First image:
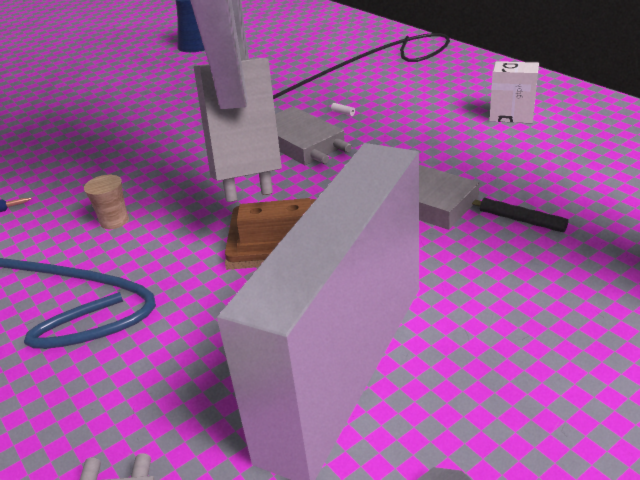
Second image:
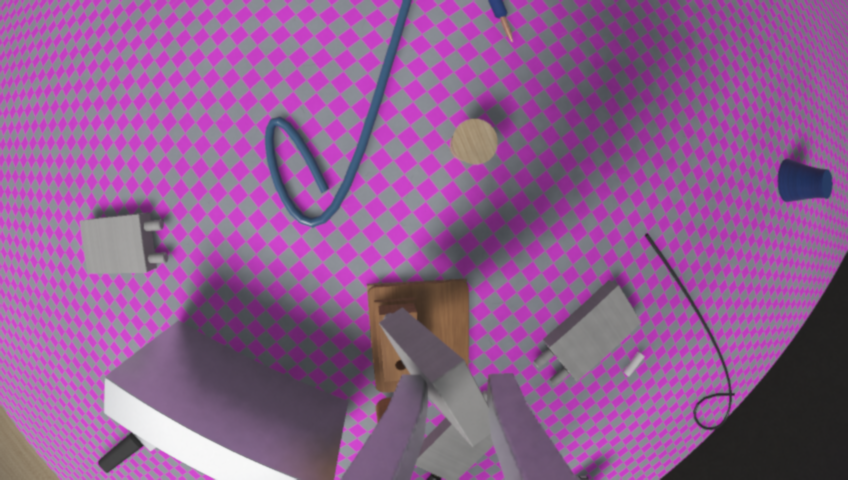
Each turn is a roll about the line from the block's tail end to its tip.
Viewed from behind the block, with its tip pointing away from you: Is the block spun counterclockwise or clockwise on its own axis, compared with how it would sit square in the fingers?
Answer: counterclockwise

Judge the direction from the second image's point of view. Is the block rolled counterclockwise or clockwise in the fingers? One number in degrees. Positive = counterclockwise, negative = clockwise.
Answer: 25

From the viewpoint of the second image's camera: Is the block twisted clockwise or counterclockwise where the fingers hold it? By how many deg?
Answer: 25 deg counterclockwise
